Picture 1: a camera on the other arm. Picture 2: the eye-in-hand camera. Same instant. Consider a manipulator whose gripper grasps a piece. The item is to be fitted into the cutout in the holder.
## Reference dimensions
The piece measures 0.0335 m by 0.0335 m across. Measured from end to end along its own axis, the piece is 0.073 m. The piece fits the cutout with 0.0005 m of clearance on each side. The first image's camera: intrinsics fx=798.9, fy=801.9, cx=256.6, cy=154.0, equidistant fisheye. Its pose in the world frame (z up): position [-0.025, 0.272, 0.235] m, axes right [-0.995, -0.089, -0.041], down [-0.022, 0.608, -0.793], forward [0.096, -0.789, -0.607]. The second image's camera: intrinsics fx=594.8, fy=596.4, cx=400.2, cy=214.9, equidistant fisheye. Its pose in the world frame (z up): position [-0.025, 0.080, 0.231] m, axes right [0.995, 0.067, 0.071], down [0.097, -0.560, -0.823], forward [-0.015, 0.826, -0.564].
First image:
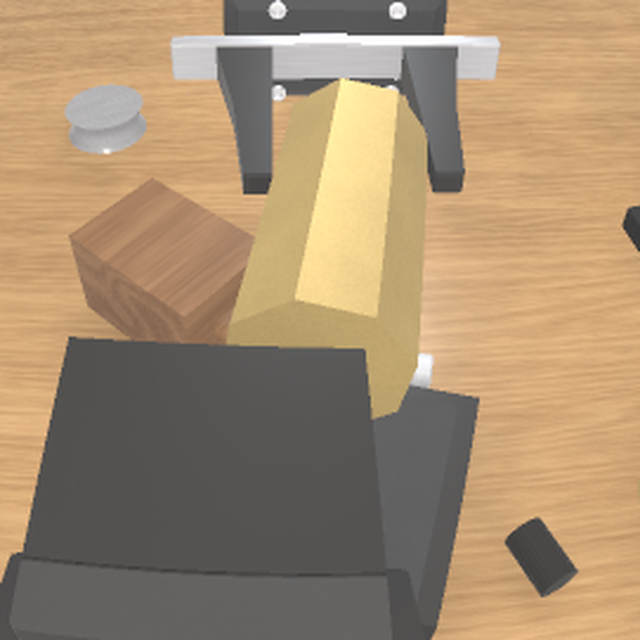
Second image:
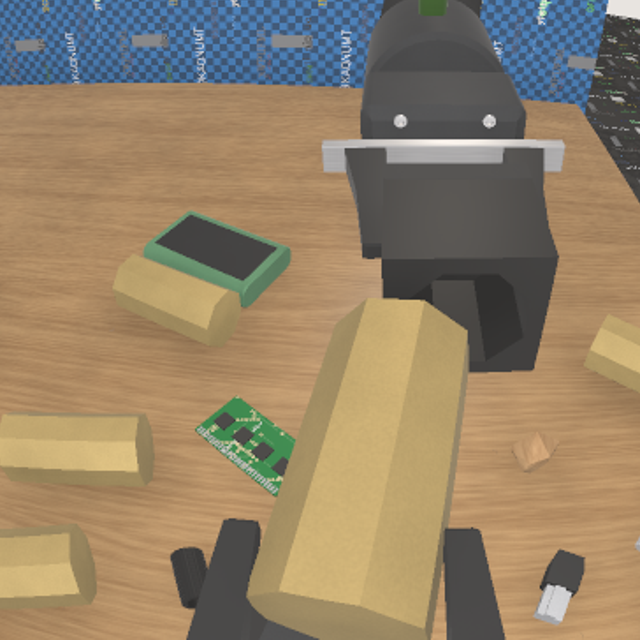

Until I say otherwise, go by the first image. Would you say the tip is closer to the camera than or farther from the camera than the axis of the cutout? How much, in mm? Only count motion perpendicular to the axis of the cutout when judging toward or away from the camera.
2.0 mm closer
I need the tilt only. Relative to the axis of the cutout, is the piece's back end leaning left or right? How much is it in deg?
10° right
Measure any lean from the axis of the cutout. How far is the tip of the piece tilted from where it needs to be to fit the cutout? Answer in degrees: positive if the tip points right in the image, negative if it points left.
-10°
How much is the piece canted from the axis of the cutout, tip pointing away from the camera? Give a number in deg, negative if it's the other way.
-1
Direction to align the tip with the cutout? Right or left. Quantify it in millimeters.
17.4 mm left
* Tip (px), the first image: (316, 370)
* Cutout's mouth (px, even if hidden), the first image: (216, 428)
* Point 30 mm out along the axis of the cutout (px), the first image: (223, 302)
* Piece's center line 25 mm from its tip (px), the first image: (333, 274)
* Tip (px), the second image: (402, 346)
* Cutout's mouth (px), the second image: (465, 321)
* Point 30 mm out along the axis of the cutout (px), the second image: (476, 410)
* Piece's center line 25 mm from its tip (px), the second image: (384, 426)
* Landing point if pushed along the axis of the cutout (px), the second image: (402, 315)
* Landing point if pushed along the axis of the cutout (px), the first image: (319, 422)
